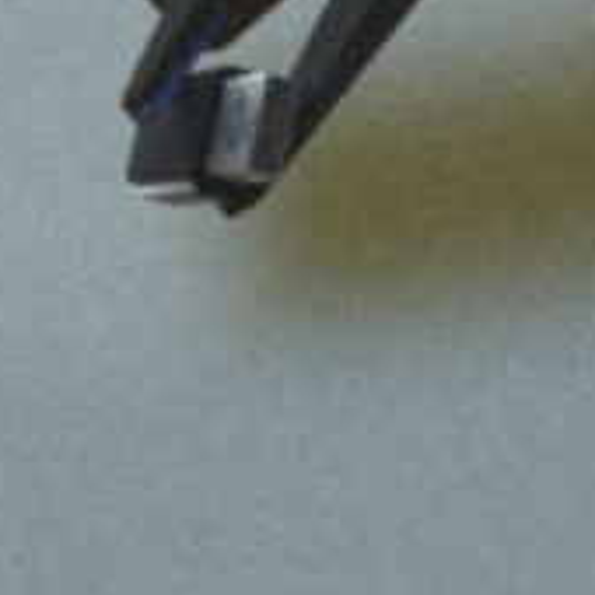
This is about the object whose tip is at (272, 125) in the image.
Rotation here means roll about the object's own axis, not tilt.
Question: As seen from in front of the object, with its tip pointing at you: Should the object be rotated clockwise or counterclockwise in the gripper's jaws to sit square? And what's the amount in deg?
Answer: Clockwise, 29°

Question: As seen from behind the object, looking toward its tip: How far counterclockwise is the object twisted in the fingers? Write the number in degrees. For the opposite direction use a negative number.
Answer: -29

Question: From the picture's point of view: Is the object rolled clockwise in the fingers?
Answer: No

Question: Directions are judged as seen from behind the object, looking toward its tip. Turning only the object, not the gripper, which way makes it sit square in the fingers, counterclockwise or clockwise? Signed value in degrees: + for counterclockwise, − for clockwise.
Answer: 29
